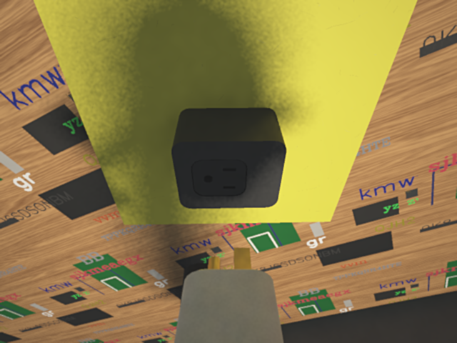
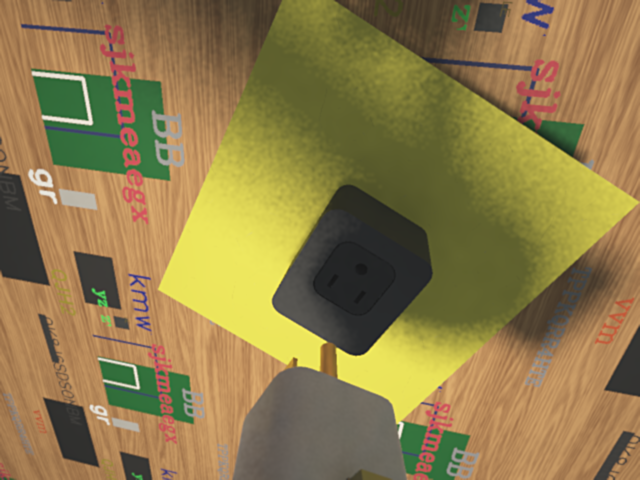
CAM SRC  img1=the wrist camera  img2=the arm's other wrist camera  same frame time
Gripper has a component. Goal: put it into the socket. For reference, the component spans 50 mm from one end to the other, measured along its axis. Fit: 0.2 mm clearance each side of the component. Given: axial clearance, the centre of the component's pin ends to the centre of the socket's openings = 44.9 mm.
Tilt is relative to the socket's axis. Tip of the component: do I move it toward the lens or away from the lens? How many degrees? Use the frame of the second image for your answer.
Away from the lens, 3°
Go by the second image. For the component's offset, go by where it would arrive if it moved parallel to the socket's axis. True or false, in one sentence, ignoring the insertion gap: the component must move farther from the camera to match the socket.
False, it must not move farther from the camera.
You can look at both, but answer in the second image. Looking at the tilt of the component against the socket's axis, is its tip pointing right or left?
Left
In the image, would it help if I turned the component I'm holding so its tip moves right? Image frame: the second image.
Yes
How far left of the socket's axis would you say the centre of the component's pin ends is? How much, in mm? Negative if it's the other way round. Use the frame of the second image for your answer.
+4.7
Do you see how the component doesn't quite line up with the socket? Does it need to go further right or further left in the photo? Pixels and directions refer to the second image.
It needs to go further right.
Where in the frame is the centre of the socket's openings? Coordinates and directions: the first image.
[219, 178]
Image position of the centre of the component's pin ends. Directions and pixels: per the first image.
[228, 259]
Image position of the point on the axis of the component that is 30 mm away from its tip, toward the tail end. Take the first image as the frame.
[228, 332]
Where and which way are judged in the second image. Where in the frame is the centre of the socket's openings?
[353, 280]
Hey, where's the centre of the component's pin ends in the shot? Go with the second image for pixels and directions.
[318, 360]
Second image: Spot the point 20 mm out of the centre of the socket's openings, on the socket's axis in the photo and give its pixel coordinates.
[346, 309]
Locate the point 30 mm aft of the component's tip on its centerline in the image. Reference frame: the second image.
[317, 462]
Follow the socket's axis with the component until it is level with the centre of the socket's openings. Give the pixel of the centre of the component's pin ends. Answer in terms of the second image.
[340, 282]
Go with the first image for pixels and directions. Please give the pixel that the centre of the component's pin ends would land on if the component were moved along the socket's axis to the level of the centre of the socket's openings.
[227, 183]
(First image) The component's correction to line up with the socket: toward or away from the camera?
Toward
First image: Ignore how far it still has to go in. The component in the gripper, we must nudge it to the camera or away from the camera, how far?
To the camera, 3.6 mm.
